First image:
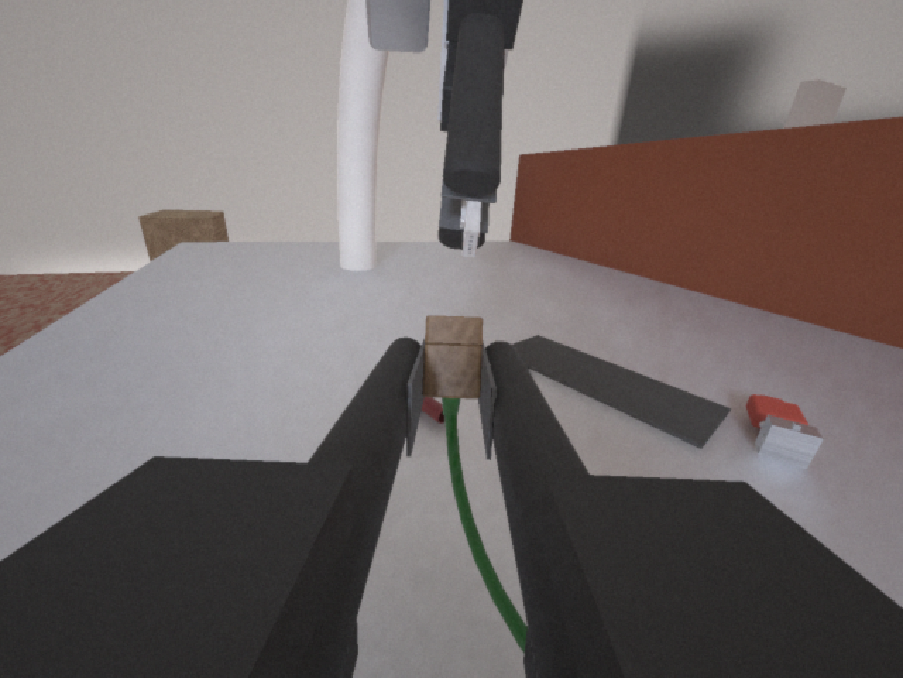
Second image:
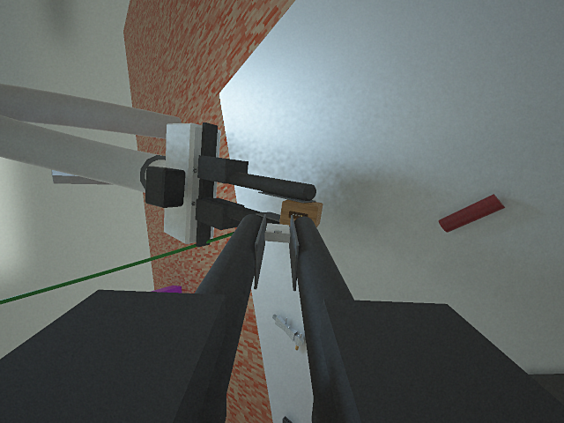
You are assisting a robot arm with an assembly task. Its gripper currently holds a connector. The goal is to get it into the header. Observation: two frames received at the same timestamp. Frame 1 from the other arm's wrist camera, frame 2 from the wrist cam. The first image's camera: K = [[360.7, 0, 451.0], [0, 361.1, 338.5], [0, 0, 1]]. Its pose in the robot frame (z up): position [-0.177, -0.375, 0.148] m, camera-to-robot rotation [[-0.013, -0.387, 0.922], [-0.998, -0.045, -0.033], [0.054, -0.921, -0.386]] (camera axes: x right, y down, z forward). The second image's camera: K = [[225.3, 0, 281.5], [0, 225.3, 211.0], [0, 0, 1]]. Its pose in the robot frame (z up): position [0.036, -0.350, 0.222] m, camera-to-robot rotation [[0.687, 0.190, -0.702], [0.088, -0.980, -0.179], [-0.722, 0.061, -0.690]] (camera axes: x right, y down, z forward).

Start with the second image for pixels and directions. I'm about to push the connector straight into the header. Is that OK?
Not yet. Swing the connector's rear end 18 deg left and 4 deg up in the image, pivoting on its leading end. Shift the connector 6.4 mm right and 3.4 mm up in the image. Then push it straight in.
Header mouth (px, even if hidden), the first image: (454, 322)
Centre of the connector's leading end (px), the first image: (470, 245)
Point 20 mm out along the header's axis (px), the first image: (456, 263)
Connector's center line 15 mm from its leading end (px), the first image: (472, 209)
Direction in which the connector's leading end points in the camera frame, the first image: [-0.07, 0.91, -0.41]
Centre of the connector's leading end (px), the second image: (277, 227)
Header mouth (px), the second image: (298, 215)
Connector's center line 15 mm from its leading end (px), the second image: (277, 235)
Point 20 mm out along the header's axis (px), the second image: (290, 221)
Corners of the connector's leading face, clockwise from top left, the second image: (267, 223), (289, 224), (288, 232), (266, 230)
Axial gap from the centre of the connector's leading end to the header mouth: 24.4 mm
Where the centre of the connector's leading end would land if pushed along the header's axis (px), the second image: (289, 220)
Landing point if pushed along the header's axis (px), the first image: (467, 320)

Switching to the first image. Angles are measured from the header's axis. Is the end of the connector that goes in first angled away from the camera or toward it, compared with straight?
toward
